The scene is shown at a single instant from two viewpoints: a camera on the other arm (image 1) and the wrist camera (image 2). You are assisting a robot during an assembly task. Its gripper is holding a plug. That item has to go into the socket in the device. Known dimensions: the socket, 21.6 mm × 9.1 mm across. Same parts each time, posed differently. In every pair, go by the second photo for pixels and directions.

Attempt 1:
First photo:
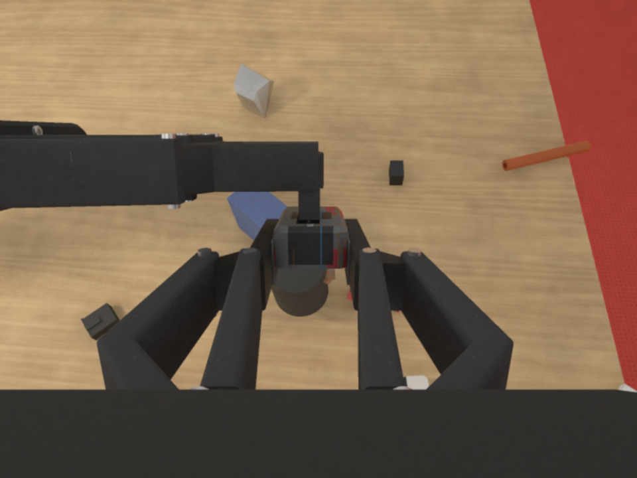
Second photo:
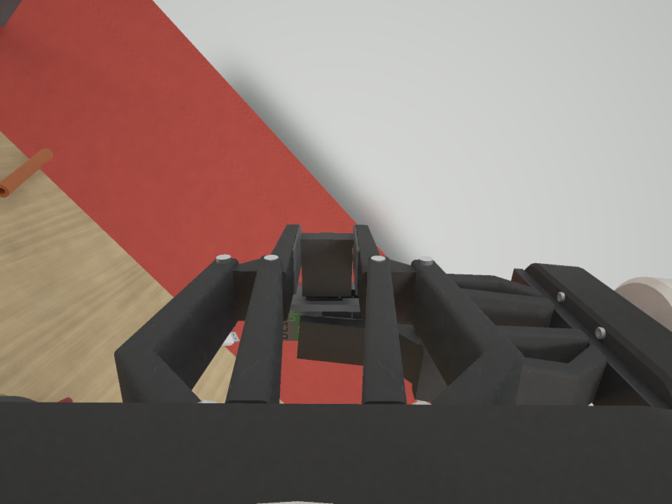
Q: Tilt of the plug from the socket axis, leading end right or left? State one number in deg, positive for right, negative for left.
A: 0
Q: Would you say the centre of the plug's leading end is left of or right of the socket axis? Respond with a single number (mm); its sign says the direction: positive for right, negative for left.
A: -6
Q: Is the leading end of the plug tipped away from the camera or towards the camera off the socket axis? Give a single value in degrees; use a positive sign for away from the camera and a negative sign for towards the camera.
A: 0
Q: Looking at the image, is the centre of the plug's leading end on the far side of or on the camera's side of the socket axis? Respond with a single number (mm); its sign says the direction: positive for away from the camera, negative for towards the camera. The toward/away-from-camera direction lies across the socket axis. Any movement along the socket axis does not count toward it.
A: 0
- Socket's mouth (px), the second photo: [339, 293]
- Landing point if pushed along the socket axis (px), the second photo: [326, 293]

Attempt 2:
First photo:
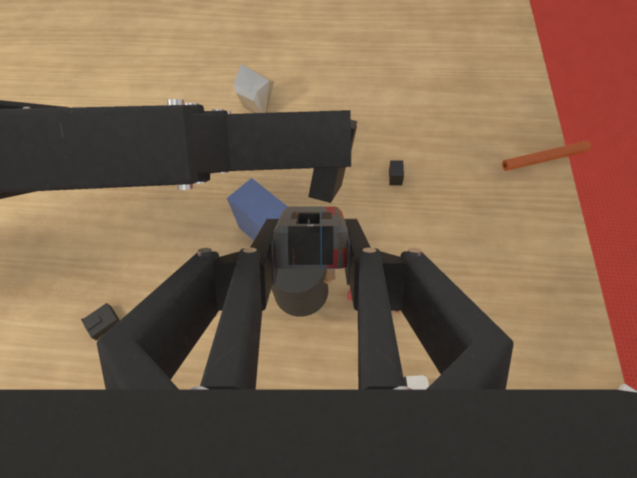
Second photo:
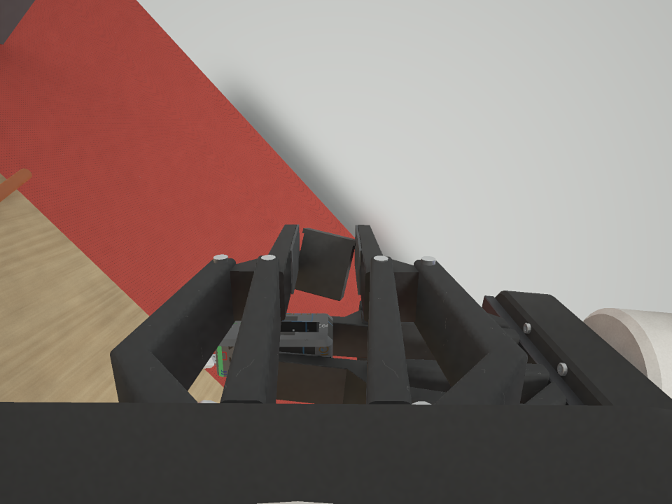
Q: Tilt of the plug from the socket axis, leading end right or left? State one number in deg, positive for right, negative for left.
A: -13
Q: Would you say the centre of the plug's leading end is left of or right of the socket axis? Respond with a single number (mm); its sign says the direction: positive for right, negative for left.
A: 11
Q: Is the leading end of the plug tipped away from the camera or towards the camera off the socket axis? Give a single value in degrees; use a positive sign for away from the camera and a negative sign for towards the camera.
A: -10
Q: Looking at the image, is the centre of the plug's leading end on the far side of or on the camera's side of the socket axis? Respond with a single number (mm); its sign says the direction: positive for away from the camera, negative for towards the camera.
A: 6
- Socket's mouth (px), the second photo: [293, 326]
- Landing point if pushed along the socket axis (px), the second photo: [318, 319]

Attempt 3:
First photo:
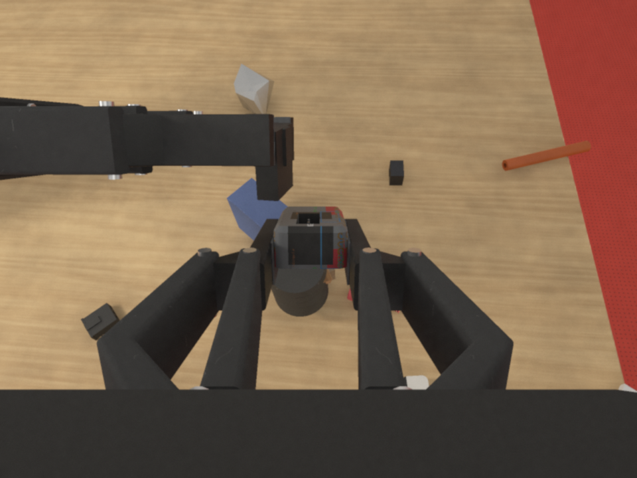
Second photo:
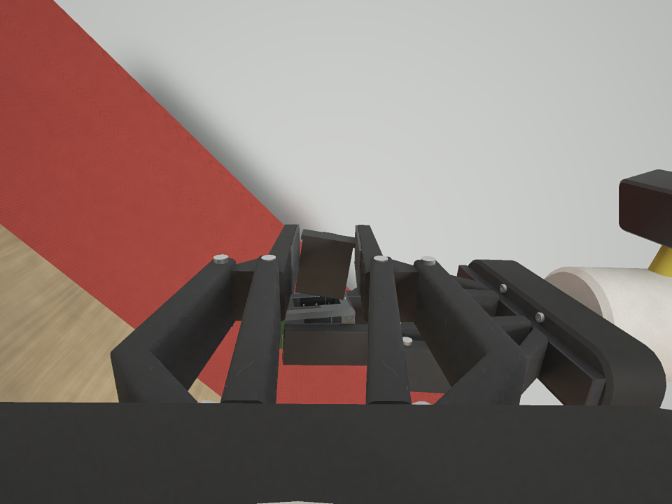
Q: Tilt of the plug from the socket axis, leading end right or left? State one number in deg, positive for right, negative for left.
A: -9
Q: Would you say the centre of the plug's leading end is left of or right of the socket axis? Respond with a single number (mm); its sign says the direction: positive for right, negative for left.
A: 2
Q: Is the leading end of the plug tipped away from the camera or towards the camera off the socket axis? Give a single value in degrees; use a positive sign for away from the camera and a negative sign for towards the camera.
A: -1
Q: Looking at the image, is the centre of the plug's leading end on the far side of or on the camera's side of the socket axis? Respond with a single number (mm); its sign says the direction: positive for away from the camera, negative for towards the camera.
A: -13
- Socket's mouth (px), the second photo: [316, 301]
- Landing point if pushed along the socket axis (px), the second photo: [319, 313]

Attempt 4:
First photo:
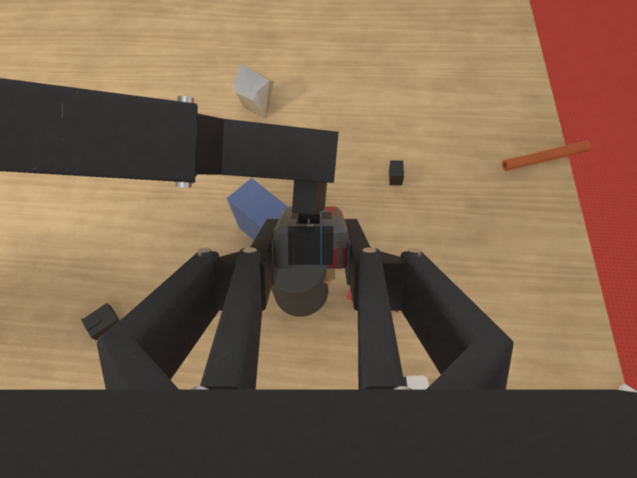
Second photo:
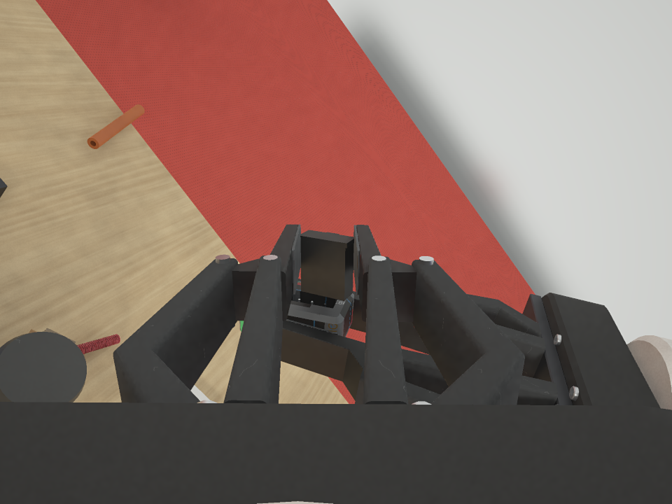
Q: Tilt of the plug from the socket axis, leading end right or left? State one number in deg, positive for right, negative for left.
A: 2
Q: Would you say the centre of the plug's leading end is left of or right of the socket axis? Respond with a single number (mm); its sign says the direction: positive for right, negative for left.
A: 6
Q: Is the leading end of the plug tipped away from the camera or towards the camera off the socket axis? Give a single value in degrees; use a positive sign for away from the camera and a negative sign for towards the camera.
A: -6
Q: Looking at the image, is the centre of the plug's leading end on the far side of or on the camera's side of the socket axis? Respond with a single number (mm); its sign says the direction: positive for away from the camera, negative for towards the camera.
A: -1
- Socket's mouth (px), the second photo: [312, 298]
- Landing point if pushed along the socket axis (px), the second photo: [326, 300]

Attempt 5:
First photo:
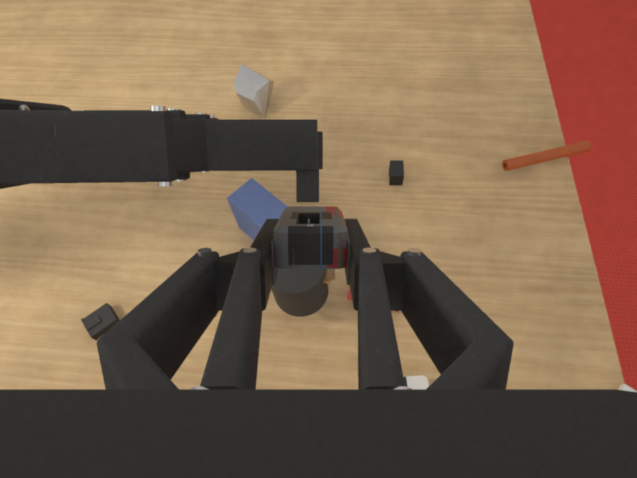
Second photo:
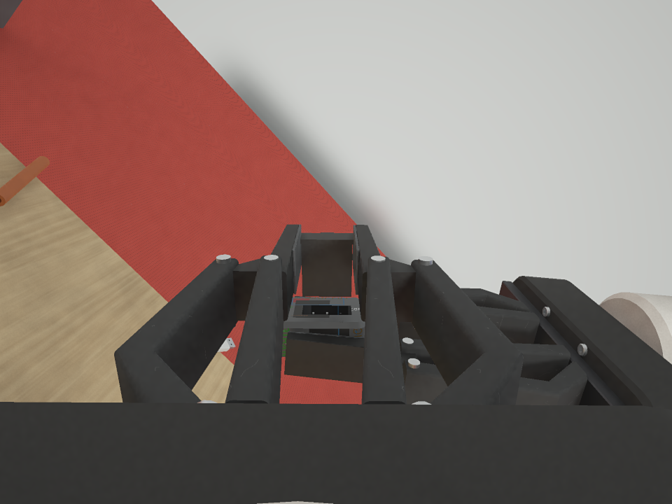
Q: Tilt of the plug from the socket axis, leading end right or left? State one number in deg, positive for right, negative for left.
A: 0
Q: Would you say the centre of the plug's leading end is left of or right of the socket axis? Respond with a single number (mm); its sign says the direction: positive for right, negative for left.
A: 0
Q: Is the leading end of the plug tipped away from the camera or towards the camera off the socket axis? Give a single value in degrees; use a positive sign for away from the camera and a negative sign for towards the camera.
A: 0
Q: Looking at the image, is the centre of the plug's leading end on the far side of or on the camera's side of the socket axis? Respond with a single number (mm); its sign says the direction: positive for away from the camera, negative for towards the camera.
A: 0
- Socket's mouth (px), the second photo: [327, 309]
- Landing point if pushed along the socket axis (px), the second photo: [327, 309]
